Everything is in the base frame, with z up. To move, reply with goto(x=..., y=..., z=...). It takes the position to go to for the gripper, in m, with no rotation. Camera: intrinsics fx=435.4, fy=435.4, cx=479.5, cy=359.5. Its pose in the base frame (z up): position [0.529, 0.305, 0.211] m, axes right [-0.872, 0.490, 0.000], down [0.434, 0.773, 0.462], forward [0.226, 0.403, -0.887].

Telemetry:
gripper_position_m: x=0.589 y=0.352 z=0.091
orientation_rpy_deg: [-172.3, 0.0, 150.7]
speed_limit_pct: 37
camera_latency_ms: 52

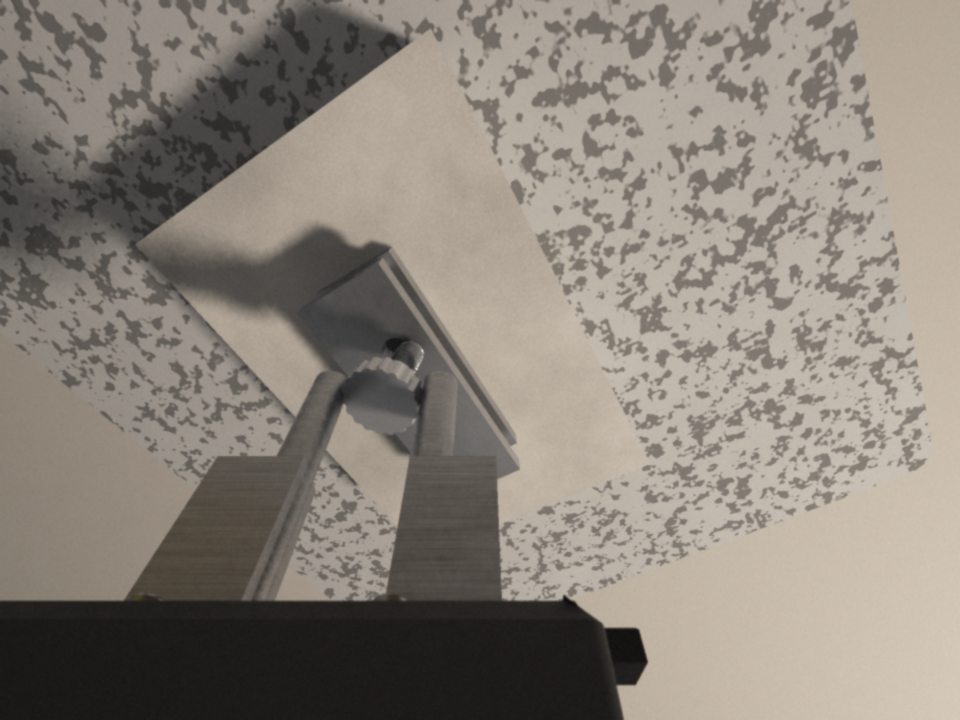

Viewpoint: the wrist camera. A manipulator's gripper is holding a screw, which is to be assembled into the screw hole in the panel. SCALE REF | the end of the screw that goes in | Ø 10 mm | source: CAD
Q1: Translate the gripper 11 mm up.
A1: goto(x=0.589, y=0.352, z=0.102)
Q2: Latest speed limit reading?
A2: 37%
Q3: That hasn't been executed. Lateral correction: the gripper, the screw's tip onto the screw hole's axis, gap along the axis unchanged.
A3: goto(x=0.594, y=0.350, z=0.091)
